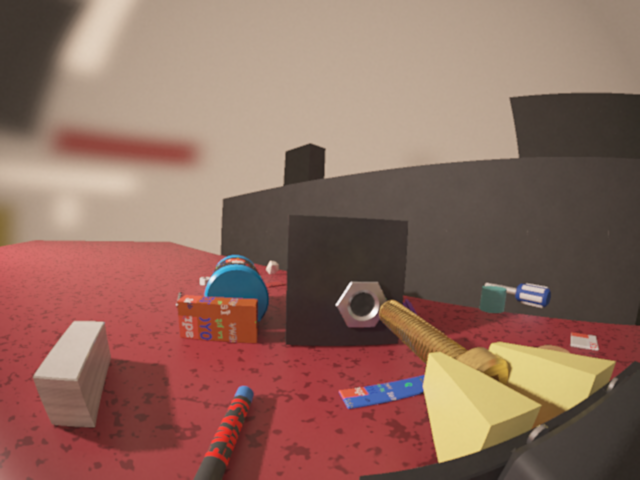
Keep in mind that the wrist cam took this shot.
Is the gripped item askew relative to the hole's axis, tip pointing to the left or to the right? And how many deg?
left, 4°

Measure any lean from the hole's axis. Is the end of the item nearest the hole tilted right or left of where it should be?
left

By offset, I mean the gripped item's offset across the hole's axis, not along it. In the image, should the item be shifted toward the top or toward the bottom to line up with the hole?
Toward the top

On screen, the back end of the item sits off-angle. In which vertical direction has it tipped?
Down

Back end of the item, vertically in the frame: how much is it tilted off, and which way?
2°, down
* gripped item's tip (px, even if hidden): (390, 311)
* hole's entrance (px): (363, 305)
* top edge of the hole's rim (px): (363, 292)
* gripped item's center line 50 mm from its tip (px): (429, 344)
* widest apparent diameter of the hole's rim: 26 px
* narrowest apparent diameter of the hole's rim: 24 px
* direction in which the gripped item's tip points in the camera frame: [-0.13, -0.07, 0.99]
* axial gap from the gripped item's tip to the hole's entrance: 10 mm
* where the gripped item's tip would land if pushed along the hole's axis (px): (385, 307)
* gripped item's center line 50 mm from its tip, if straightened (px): (423, 342)
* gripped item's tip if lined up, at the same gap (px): (367, 309)
